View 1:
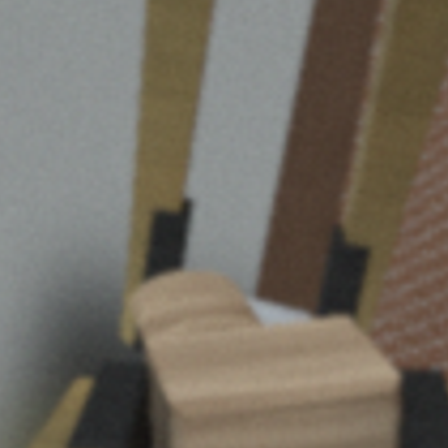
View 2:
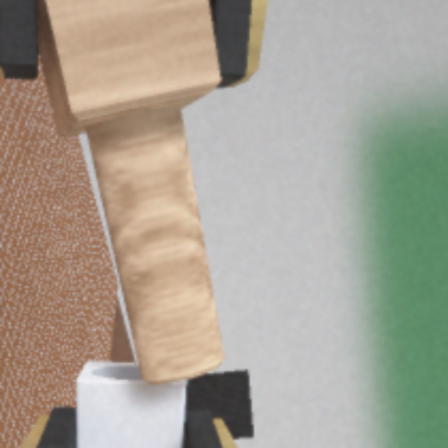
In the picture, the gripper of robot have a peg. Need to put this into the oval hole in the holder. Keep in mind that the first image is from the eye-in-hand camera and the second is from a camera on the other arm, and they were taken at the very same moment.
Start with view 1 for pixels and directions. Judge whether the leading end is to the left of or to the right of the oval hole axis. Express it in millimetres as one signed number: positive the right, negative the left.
-9.5

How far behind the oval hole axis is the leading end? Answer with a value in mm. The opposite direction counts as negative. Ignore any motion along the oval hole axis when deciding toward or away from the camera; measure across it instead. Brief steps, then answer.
View 1: leading end at (184, 297), oval hole at (234, 385)
View 2: leading end at (184, 374), oval hole at (133, 372)
Let g be the gap along the axis, d the offset away from view 1's camera, and s the offset to the right in view 1
s ≈ -9.5 mm
In view 1 it looks -11.8 mm out along the axis: 0.34 g + 0.94 d + 0.07 s = -11.8
In view 2 it looks -0.1 mm out along the axis: 0.96 g + 0.29 d = -0.1
Solving: g = 3.9 mm, d = -13.3 mm
Answer: -13.3

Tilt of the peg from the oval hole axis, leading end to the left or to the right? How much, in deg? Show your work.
Leading end at (184, 297)
50 mm back along its center line: (260, 439)
If it were straight, that would be at (150, 424)
The difference has a component of 110.9 px to the right
At about 9.32 px/mm, that's 110.9 / 9.32 = 11.9 mm
Its rear end leans asin(11.9 / 50) = 14° that way, so its leading end points to the left
Answer: 14 degrees left

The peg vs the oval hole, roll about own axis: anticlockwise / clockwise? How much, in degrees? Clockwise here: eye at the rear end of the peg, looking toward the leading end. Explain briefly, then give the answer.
Across its leading end, its midline runs from (138, 302) to (230, 292)
Matched to the oval hole, that would run from (139, 288) to (228, 306)
So it's rolled about 18° anticlockwise
Answer: 18 degrees anticlockwise
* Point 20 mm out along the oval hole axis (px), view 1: (229, 434)
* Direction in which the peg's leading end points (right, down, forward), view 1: [-0.21, -0.37, 0.90]
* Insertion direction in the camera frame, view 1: [0.02, -0.34, 0.94]
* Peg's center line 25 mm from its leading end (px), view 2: (157, 237)
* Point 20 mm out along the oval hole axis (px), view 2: (135, 274)
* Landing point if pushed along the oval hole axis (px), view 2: (183, 394)
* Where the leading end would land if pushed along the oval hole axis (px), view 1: (186, 290)
